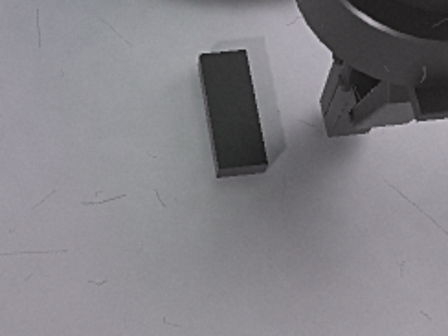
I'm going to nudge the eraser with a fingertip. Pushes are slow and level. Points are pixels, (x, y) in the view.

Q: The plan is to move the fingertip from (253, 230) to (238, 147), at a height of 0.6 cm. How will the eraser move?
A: It slides along with almost no turn.
